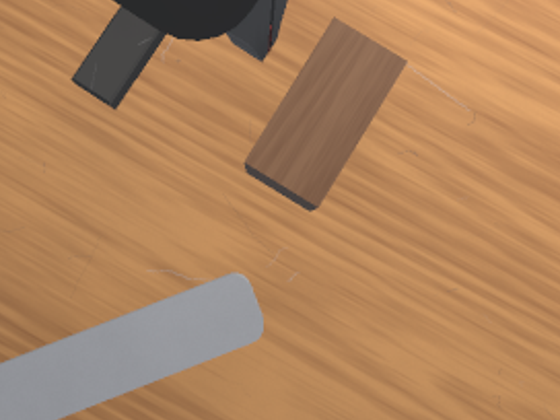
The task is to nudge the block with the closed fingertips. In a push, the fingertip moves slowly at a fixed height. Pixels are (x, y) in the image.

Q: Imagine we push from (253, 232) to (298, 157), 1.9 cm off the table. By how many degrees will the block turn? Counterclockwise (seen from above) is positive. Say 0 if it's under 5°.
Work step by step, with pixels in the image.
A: In the image, it goes mostly up.
The center of mass is at (320, 121).
The push's line passes through the center of mass.
Pushing up, through the center of mass, slides it with almost no turn.
Answer: 0
